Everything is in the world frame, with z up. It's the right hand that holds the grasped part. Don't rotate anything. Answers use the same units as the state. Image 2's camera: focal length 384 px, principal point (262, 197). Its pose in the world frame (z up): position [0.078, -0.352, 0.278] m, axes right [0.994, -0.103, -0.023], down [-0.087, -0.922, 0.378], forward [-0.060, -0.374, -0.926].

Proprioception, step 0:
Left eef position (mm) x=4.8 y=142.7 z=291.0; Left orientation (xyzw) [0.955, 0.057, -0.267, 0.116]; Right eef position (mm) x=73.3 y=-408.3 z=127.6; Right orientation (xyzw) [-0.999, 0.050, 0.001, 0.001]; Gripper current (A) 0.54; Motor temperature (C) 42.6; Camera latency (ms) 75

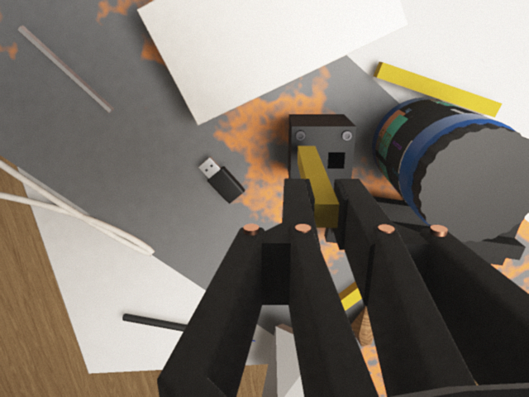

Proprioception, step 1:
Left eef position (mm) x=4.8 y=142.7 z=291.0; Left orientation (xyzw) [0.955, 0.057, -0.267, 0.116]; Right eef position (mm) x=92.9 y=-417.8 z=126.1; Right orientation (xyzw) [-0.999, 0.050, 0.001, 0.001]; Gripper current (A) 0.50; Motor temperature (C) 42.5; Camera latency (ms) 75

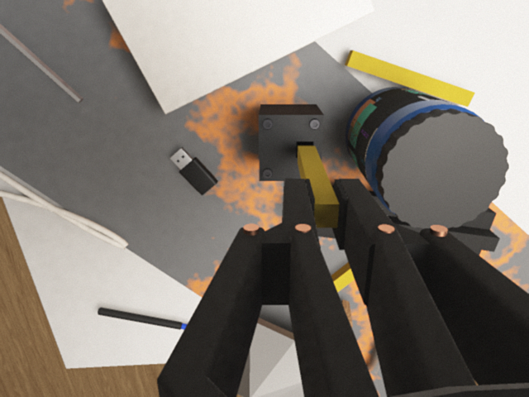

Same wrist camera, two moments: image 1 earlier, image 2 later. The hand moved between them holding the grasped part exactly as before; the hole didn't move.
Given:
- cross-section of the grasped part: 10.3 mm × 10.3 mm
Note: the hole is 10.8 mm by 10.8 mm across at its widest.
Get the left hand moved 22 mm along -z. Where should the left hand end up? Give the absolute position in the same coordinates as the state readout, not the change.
x=4.8 y=142.7 z=269.0
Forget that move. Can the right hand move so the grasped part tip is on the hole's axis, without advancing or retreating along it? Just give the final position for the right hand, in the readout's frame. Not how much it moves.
x=92.9 y=-417.9 z=126.1
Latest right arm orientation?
[-0.999, 0.050, 0.001, 0.001]
